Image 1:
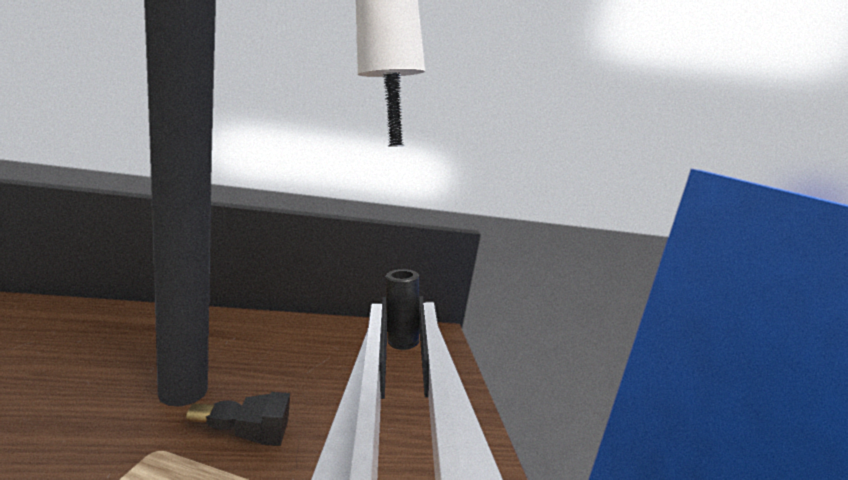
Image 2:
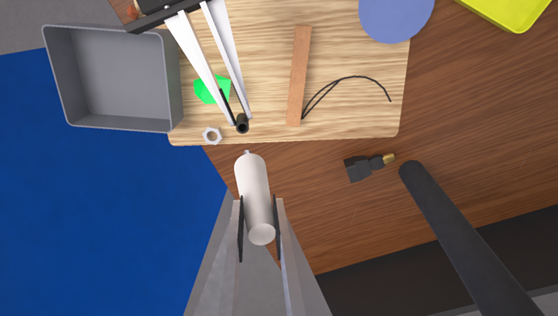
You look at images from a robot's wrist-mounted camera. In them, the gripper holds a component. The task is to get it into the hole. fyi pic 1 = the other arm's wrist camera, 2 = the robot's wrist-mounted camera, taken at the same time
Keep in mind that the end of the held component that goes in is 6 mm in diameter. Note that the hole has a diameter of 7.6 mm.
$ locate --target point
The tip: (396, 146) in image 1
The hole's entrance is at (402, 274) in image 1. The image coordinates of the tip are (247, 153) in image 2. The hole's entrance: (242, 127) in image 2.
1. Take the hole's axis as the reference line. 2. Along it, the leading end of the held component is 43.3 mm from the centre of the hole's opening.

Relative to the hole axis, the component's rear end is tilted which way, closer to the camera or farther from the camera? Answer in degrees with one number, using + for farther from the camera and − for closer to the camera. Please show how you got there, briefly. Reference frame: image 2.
If it were straight, the component would be seen about 24° from end-on
It's seen about 26° from end-on
Its rear end leans 26 - 24 = 2° farther from the camera, so its tip points closer to the camera
Answer: +2

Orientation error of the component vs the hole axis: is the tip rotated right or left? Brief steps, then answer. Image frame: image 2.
Tip at (247, 153)
50 mm back along its center line: (253, 188)
If it were straight, that would be at (249, 187)
The difference has a component of 4.8 px right
At about 1.67 px/mm, that's 4.8 / 1.67 = 2.9 mm
Its rear end leans asin(2.9 / 50) = 3° that way, so its tip points left
Answer: Left

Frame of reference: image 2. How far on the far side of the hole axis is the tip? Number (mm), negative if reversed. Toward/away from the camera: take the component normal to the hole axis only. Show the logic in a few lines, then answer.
Image 2: tip at (247, 153), hole at (242, 127)
Image 1: tip at (396, 146), hole at (402, 274)
Let g be the gap along the axis, d the offset away from image 2's camera, and s the offset to the right in image 2
s ≈ 3.2 mm
In image 2 it looks 19.0 mm out along the axis: 0.33 g + 0.94 d - 0.02 s = 19.0
In image 1 it looks 42.5 mm out along the axis: 0.93 g + 0.34 d + 0.13 s = 42.5
Solving: g = 43.4 mm, d = 5.0 mm
Answer: +5.0

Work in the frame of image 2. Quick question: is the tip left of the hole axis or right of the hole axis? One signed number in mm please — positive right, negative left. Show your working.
Tip at (247, 153), hole at (242, 127)
Gap along the axis ≈ 43.3 mm
Pushed straight in, it lands at (246, 133)
Its miss has a component of 3.7 px right
Scale that way ≈ 1.15 px/mm
Offset = 3.7 / 1.15 = 3.2 mm
Answer: +3.2

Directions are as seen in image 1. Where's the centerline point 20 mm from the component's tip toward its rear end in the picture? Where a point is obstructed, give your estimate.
(392, 83)

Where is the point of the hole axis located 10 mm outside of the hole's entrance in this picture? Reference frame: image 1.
(401, 247)

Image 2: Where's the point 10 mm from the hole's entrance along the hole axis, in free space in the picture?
(242, 131)

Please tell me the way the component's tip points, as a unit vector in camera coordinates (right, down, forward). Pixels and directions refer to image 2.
[-0.17, -0.44, 0.88]

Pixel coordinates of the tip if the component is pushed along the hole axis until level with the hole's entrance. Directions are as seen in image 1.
(398, 268)
